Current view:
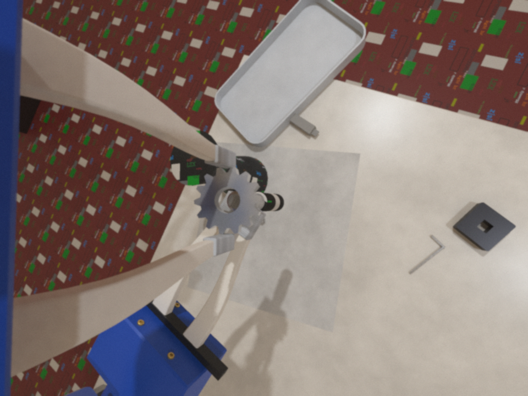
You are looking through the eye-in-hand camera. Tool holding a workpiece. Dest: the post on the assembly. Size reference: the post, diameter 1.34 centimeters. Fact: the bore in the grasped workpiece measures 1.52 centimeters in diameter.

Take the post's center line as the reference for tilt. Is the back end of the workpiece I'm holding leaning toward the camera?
Yes.
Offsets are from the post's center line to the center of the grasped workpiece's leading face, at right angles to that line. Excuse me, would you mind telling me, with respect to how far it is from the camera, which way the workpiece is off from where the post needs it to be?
Too near the camera
